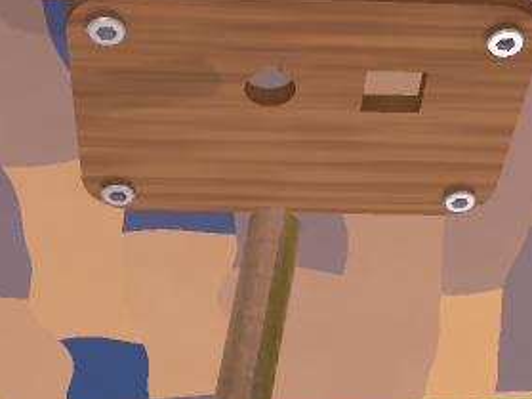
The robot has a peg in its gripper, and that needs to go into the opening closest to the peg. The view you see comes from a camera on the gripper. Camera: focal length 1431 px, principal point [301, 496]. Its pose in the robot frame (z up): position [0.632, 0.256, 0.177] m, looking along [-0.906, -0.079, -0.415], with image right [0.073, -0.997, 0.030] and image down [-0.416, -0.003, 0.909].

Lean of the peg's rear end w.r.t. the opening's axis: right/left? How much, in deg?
11° left

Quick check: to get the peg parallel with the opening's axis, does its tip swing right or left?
left
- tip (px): [275, 224]
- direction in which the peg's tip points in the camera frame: [0.15, -0.91, 0.37]

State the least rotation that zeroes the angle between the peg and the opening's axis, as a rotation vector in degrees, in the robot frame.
[10, 3, 0]

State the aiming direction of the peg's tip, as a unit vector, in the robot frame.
[0.05, -0.18, -0.98]

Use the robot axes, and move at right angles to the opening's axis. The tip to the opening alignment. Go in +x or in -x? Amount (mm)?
4 mm -x
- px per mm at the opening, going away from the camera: 4.8

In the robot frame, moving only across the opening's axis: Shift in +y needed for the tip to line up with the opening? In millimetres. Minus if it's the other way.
0
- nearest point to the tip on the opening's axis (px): [274, 242]
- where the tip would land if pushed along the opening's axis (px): [271, 68]
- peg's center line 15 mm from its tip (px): [256, 323]
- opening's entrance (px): [270, 89]

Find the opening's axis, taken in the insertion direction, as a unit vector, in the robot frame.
[0.00, 0.00, -1.00]
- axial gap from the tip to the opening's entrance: 26 mm

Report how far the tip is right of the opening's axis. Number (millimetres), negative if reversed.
0

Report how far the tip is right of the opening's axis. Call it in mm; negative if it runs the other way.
0

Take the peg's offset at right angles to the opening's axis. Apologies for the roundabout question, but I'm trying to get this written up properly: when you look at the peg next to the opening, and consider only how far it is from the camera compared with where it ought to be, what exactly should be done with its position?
Move it farther from the camera

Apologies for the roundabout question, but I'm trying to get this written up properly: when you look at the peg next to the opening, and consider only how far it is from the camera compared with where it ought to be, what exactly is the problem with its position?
It's too close to the camera
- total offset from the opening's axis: 4 mm
